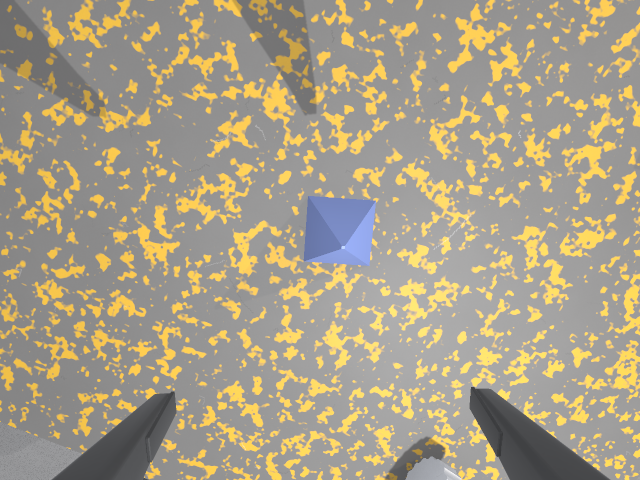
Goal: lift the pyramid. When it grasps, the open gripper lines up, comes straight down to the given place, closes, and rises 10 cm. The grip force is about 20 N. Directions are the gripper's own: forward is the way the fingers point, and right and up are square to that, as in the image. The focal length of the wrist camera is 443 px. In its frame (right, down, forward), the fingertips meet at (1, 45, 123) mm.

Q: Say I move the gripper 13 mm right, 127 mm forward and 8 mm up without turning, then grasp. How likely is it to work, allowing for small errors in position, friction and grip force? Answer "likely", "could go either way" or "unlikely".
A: could go either way

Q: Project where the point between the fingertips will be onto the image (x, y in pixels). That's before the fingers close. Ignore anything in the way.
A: (342, 253)

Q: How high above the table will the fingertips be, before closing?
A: 27 mm

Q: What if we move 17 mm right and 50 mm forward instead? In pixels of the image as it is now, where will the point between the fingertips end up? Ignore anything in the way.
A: (363, 324)

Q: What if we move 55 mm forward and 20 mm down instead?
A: (321, 364)

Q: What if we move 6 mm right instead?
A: (345, 399)

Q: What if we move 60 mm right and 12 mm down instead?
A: (533, 433)

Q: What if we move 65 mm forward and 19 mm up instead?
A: (320, 267)

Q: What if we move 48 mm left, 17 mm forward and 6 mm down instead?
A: (170, 388)

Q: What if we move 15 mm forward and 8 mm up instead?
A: (322, 349)

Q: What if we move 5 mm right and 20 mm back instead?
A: (346, 449)
